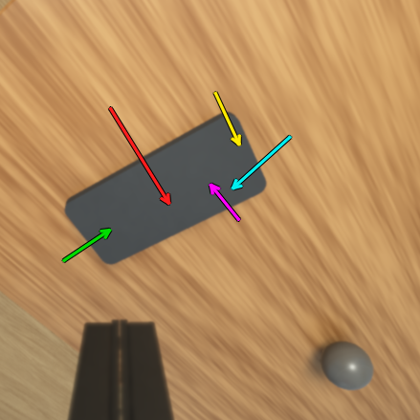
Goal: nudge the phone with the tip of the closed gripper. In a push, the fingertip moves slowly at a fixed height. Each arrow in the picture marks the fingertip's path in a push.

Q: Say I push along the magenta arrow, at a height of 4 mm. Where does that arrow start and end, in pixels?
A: From (238, 219) to (210, 184)

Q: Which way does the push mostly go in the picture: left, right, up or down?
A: up

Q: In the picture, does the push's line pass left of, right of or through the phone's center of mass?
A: Right of it

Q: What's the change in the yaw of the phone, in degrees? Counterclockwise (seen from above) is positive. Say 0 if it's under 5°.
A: 19
